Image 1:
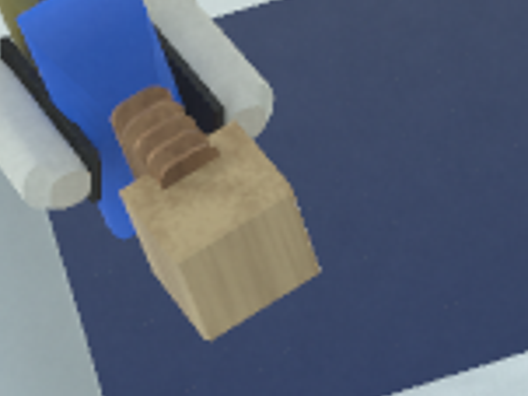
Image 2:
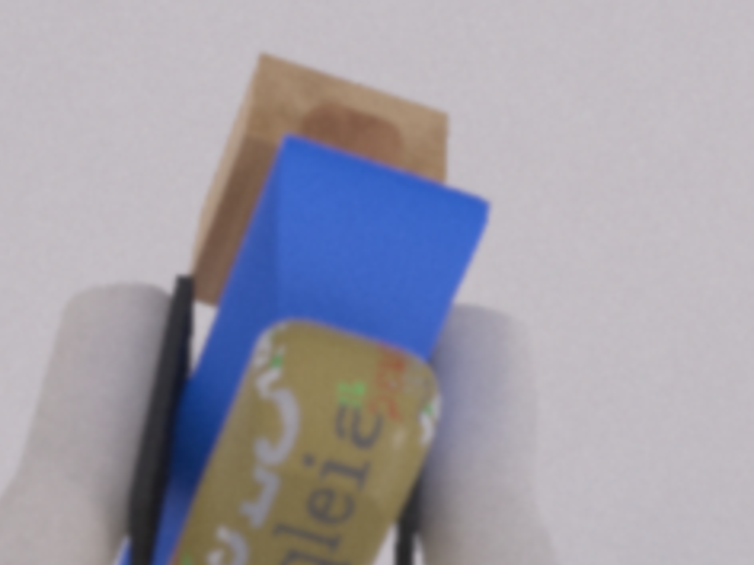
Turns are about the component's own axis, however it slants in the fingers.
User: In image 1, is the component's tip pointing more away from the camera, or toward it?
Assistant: toward

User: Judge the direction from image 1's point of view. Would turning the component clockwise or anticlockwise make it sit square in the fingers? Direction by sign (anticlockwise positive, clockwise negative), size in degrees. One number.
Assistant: -16

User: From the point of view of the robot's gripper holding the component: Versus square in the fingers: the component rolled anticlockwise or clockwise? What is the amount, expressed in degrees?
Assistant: 16° clockwise

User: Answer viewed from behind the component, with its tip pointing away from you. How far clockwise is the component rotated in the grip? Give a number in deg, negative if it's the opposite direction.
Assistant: 16

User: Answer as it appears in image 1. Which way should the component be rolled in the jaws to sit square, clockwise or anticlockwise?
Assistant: clockwise
